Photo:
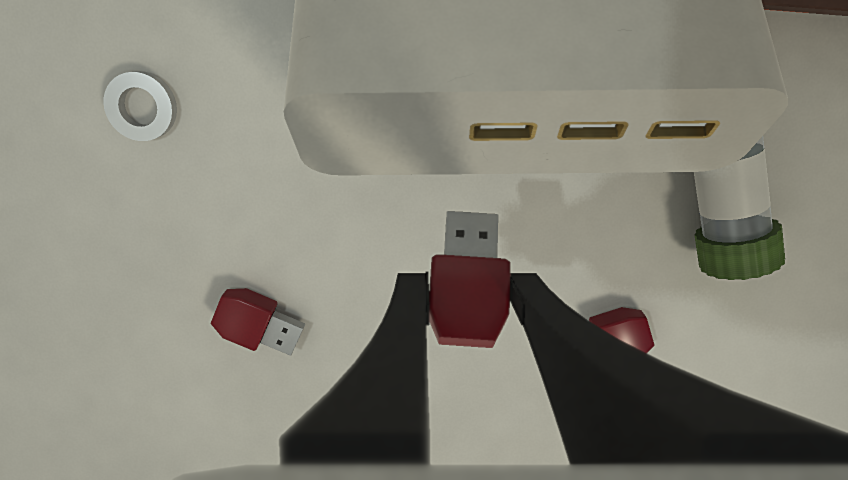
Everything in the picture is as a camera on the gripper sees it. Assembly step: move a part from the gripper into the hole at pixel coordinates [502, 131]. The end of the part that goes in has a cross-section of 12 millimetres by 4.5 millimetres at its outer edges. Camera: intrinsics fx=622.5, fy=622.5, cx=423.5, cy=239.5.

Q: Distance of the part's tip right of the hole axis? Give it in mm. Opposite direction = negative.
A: -7.7
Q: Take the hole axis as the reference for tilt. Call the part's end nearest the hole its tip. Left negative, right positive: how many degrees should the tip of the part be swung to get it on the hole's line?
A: -4°
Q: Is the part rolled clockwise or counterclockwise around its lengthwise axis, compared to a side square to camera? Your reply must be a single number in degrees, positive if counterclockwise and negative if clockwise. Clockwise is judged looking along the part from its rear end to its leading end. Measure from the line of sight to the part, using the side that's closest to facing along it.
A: -3
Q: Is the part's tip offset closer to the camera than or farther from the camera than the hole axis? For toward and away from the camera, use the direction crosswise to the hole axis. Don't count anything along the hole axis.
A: Farther
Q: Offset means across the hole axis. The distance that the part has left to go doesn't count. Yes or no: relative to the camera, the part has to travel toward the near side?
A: Yes
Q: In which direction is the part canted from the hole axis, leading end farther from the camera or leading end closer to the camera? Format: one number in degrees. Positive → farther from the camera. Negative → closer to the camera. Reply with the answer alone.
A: 1
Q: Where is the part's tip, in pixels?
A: (471, 216)
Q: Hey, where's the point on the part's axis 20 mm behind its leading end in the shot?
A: (468, 297)
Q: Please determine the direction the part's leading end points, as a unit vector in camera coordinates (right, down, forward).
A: [0.07, -0.92, 0.39]
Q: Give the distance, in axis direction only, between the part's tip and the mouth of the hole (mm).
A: 12.0
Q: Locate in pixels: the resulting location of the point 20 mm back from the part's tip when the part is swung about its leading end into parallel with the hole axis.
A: (474, 297)
